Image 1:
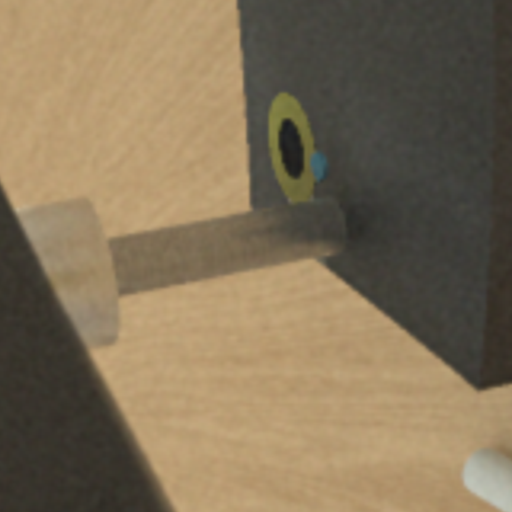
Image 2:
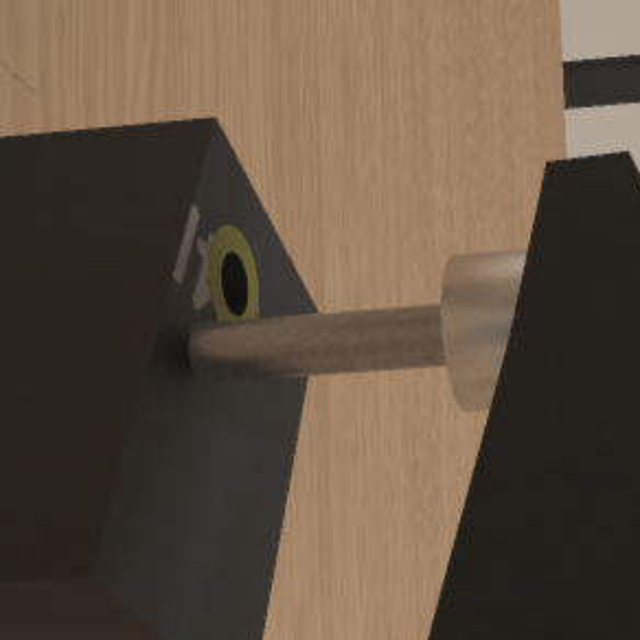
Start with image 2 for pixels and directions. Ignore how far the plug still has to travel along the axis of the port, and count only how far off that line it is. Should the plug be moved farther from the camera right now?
Yes
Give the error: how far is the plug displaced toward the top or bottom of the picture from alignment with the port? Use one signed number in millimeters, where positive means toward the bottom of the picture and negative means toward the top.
+5 mm
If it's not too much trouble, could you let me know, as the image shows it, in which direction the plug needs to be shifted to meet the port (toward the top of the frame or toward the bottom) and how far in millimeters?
Toward the top of the frame, 5 mm
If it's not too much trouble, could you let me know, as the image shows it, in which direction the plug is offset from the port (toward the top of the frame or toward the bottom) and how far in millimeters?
Toward the bottom of the frame, 5 mm
